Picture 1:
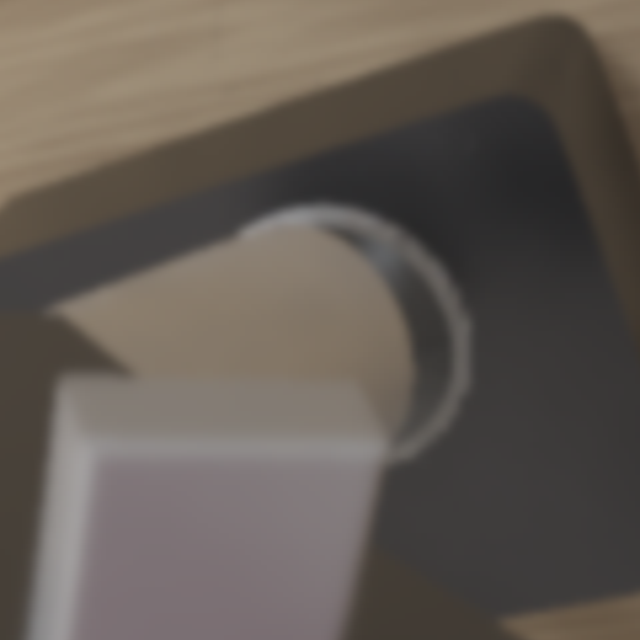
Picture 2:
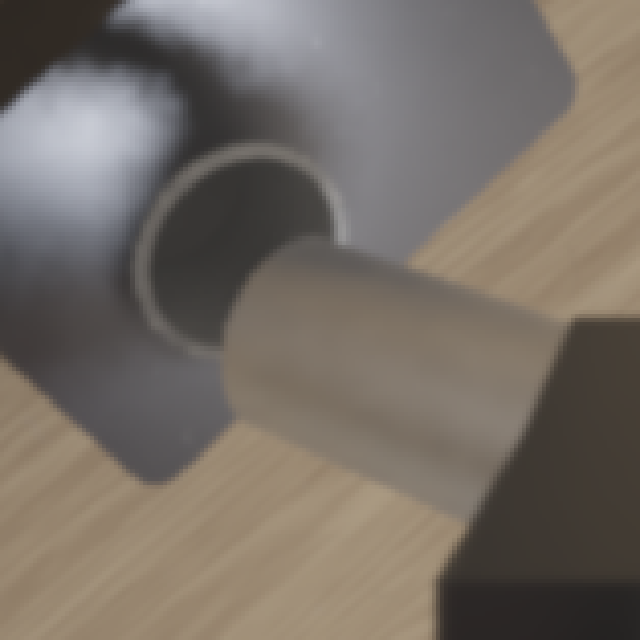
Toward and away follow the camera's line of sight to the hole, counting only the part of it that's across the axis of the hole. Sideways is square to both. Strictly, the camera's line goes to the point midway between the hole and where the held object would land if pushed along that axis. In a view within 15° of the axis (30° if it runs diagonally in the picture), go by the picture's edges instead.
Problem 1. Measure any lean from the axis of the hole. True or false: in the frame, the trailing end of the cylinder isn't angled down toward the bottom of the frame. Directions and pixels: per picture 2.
True
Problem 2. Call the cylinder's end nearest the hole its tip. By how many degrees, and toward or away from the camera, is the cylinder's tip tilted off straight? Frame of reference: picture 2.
14 degrees, toward the camera.
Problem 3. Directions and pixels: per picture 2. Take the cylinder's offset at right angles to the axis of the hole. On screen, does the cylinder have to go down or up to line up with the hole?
Up
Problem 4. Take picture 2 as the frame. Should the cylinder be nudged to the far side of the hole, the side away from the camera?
No
